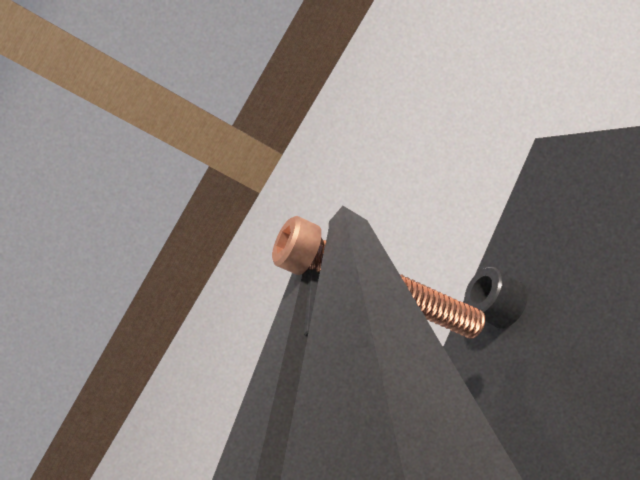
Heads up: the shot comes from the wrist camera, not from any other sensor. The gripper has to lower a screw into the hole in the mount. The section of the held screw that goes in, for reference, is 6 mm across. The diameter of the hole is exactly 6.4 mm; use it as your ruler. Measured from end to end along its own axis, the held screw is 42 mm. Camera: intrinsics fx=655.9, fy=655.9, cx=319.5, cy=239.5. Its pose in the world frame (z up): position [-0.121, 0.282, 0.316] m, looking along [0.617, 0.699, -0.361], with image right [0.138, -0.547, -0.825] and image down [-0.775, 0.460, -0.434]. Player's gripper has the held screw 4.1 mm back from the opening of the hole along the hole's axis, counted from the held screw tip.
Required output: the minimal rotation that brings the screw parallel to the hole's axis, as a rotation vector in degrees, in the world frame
[2, 2, 0]
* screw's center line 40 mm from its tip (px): (295, 244)

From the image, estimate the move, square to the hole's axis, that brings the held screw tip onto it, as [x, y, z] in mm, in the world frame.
[11.4, 2.5, 0.0]

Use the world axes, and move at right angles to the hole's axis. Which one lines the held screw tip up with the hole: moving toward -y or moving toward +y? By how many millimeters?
+y, 2 mm
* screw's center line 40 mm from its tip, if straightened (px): (301, 233)

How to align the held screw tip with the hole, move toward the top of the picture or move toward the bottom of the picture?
up

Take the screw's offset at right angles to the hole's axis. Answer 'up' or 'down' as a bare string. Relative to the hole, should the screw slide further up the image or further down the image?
up
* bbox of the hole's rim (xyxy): [470, 275, 492, 303]

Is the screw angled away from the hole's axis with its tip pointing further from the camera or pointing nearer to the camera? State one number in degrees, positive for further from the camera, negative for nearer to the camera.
0

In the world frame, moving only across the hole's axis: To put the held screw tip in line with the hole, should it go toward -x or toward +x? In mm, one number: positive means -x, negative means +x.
-11

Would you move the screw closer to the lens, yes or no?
No

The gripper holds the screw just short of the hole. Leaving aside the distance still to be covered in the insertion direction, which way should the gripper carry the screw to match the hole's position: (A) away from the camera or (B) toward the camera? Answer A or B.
A

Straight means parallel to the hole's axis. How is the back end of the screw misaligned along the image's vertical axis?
Tilted down

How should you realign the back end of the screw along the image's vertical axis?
Tilt it up
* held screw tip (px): (475, 324)
